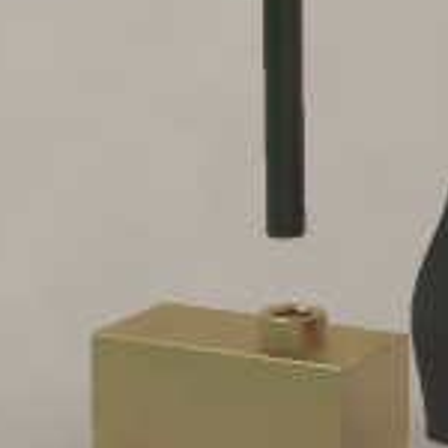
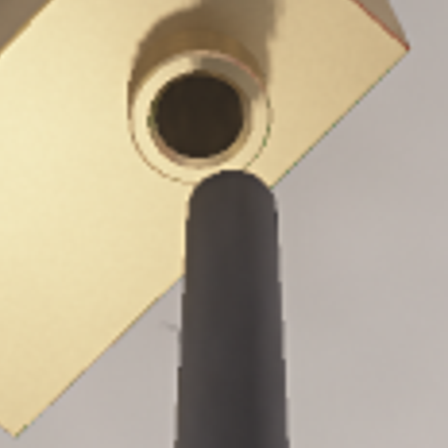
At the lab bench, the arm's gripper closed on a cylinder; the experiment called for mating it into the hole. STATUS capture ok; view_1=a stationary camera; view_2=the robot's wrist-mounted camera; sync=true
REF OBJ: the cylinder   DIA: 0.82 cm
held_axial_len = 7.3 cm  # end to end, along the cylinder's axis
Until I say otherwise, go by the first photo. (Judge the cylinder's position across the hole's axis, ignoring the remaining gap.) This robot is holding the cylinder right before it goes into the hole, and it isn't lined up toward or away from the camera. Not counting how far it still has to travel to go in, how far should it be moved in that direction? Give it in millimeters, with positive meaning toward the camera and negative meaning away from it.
-2 mm
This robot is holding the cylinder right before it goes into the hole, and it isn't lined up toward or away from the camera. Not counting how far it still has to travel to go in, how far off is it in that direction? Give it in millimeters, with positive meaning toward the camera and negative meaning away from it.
+2 mm
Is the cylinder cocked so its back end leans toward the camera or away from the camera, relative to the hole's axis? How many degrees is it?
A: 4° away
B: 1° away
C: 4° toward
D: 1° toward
A
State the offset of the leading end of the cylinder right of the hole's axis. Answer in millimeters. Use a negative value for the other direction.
-1
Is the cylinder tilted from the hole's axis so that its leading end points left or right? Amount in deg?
1° right
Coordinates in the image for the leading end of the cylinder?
(286, 236)
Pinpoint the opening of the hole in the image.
(292, 311)
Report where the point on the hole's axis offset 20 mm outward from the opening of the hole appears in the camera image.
(293, 220)
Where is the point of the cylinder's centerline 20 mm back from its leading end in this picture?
(284, 142)
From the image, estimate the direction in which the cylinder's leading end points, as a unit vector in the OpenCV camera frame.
[0.07, 0.98, 0.21]
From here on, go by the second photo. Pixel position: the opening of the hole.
(200, 120)
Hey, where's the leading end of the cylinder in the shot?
(231, 208)
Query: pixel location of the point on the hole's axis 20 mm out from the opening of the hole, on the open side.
(212, 201)
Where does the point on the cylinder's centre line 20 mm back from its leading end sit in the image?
(232, 307)
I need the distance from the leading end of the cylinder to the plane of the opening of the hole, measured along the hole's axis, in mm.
17
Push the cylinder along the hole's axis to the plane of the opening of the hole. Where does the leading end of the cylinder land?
(219, 138)
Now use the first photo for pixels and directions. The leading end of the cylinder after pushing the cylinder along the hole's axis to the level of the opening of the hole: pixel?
(285, 314)
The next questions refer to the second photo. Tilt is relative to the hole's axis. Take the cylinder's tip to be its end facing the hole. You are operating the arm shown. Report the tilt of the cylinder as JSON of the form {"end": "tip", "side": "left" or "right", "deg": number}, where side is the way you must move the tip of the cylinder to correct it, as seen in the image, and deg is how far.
{"end": "tip", "side": "left", "deg": 4}
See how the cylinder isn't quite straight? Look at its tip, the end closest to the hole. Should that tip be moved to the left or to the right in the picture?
Left
